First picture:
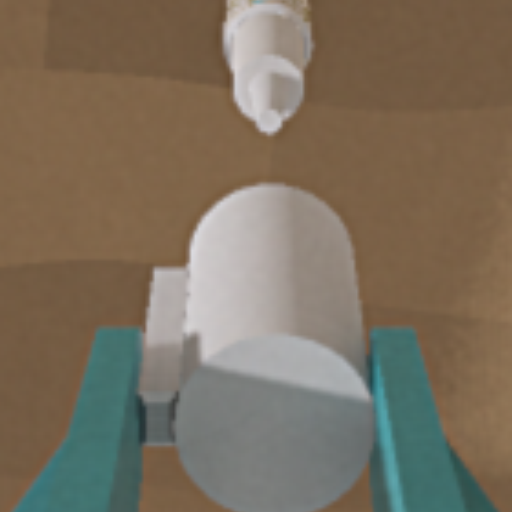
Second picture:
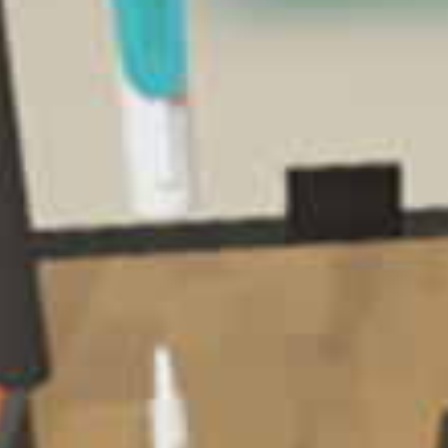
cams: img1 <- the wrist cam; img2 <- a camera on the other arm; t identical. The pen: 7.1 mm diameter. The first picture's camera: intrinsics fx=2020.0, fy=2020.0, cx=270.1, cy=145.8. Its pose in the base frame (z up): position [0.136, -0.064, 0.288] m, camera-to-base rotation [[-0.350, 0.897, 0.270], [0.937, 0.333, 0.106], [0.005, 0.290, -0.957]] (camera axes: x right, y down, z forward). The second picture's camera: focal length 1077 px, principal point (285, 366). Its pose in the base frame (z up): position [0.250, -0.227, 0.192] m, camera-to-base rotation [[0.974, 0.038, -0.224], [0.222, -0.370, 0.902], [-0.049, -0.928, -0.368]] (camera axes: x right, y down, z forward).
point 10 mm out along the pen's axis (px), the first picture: (269, 155)
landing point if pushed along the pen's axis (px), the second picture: (177, 348)

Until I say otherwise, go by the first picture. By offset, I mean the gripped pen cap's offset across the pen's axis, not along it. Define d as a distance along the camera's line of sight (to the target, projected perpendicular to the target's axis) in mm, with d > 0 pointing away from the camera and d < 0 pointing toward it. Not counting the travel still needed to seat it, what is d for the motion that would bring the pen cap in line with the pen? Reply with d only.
-3

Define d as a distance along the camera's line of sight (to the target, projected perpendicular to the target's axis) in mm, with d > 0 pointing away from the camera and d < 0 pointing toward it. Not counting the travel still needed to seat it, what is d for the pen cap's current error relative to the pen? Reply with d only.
3
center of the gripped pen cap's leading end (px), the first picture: (271, 261)
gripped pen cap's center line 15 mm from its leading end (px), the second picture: (156, 125)
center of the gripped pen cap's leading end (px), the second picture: (164, 208)
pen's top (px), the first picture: (269, 121)
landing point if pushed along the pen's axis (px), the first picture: (269, 153)
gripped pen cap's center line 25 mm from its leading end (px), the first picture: (274, 399)

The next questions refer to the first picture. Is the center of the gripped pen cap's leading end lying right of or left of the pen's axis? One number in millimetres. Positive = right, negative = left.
0
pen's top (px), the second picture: (162, 350)
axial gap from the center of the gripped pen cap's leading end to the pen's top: 27 mm
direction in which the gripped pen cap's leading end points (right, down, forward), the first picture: [-0.01, -0.29, 0.96]

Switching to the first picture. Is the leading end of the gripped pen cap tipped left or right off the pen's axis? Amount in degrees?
0°
